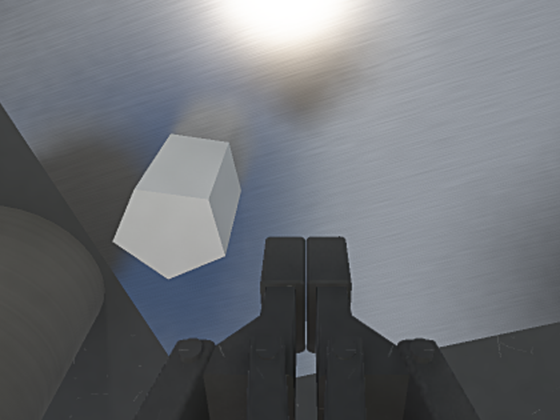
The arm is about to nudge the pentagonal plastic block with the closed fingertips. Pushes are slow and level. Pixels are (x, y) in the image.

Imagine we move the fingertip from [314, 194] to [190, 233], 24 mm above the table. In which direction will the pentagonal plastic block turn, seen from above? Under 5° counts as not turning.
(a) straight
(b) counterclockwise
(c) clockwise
c
